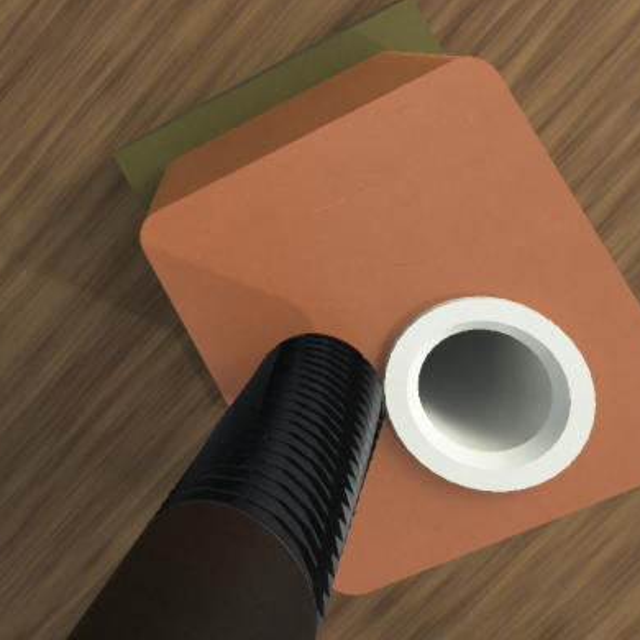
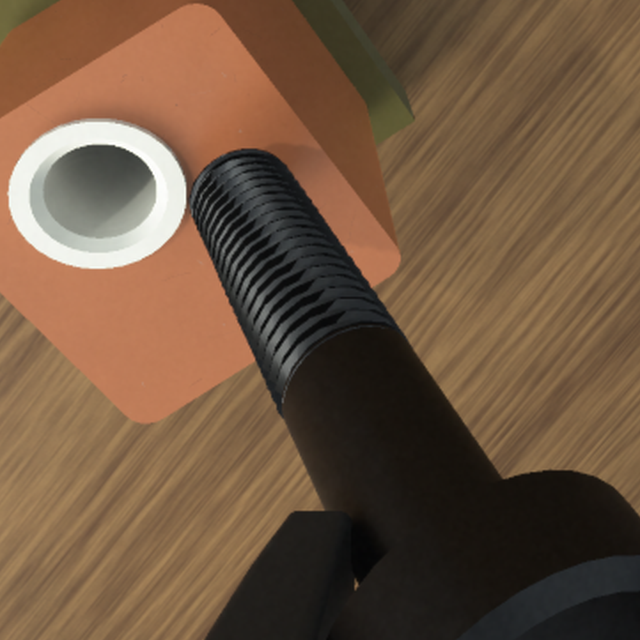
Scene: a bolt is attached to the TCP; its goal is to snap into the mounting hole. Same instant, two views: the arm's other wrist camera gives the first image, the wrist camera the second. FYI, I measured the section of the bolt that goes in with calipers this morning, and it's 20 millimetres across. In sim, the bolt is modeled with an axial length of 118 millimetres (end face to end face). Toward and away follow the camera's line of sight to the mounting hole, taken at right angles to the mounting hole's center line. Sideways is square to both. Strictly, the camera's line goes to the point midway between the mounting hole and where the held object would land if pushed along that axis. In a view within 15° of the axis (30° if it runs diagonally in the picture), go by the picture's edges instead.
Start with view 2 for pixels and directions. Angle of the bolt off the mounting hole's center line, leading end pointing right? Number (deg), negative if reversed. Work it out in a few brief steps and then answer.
Leading end at (241, 193)
50 mm back along its center line: (324, 339)
If it were straight, that would be at (233, 363)
The difference has a component of 86.0 px right
At about 6.94 px/mm, that's 86.0 / 6.94 = 12.4 mm
Its rear end leans asin(12.4 / 50) = 14° that way, so its leading end points left
Answer: -14
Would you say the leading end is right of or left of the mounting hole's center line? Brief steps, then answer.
Leading end at (241, 193), mounting hole at (99, 197)
Gap along the axis ≈ 4.7 mm
Pushed straight in, it lands at (241, 182)
Its miss has a component of 138.0 px right
Scale that way ≈ 5.49 px/mm
Offset = 138.0 / 5.49 = 25.1 mm
Answer: Right
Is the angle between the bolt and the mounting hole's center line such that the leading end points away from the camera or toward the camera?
Away
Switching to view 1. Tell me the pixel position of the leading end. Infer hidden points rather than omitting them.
(321, 390)
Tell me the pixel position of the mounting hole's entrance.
(487, 395)
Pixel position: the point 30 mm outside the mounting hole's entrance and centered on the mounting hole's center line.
(552, 481)
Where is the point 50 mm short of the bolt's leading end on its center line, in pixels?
(248, 538)
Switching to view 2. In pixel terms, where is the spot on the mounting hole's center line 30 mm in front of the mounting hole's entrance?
(70, 288)
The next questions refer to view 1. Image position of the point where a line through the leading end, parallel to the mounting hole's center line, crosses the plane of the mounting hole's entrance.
(318, 380)
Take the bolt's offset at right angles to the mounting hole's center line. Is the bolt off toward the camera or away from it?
toward
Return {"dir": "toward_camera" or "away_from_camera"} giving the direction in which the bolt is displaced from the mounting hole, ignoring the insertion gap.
{"dir": "toward_camera"}
